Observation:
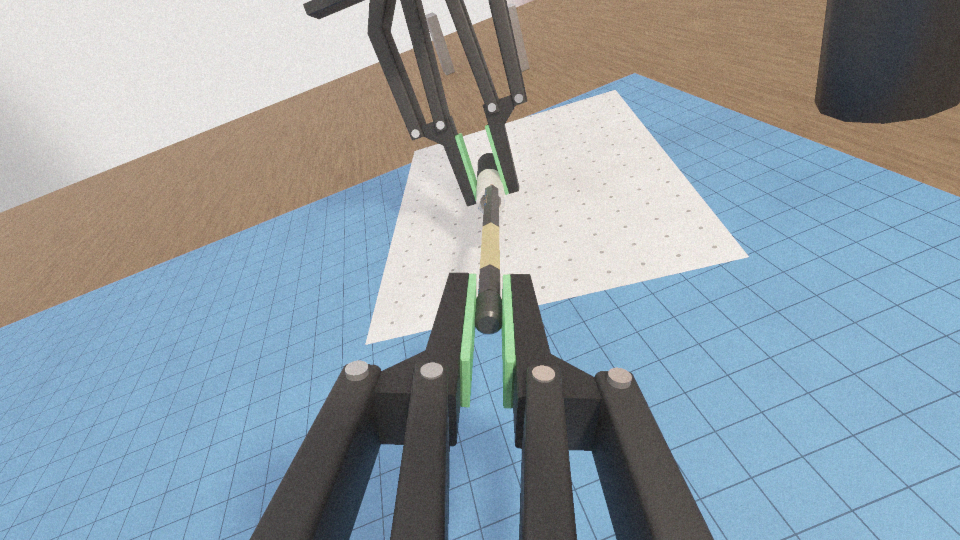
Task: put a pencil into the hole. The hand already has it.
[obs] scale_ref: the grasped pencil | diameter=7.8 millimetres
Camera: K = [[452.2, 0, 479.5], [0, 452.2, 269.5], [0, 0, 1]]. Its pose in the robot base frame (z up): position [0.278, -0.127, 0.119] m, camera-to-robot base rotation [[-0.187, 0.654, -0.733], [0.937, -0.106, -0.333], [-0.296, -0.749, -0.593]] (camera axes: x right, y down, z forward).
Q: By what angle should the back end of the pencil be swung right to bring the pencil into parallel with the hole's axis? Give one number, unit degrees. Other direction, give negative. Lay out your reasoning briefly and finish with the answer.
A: Leading end at (491, 184)
50 mm back along its center line: (491, 217)
If it were straight, that would be at (493, 224)
The difference has a component of 2.3 px left
At about 2.29 px/mm, that's 2.3 / 2.29 = 1.0 mm
Its back end leans asin(1.0 / 50) = 1° that way, so its leading end points right
Final answer: 1

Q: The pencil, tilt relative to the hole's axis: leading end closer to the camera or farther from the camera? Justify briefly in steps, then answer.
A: If it were straight, the pencil would be seen about 20° from end-on
It's seen about 17° from end-on
Its back end leans 20 - 17 = 3° closer to the camera, so its leading end points farther from the camera
Final answer: farther

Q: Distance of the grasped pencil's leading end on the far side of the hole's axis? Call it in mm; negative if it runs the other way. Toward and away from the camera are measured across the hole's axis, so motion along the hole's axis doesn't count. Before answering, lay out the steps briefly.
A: Leading end at (491, 184), hole at (490, 202)
Gap along the axis ≈ 0.2 mm
Pushed straight in, it lands at (491, 183)
Its miss has a component of 18.4 px closer to the camera
Scale that way ≈ 1.75 px/mm
Offset = 18.4 / 1.75 = 10.5 mm
Final answer: -10.5

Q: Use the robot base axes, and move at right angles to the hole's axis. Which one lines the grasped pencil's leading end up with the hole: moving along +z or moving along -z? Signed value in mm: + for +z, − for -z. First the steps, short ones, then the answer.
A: Move right ≈ -1.0 mm, along [-0.19, 0.95, -0.25]
Move farther from the camera ≈ 10.5 mm, along [0.17, -0.22, -0.96]
z: -1.0 × -0.25 + 10.5 × -0.96 = -9.8 mm
Final answer: -9.8

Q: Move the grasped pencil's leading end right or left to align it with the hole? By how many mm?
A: left, 1.0 mm

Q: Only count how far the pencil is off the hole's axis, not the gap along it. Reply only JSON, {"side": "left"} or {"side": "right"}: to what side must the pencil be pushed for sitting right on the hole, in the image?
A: {"side": "left"}

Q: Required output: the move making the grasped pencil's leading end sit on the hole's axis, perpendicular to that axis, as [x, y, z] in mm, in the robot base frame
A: [2.0, -3.3, -9.9]

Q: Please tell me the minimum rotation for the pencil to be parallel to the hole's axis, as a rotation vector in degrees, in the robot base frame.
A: [-1, 4, 0]
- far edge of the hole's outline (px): (491, 211)
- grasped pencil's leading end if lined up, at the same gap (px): (490, 202)
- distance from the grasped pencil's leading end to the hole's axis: 10.6 mm
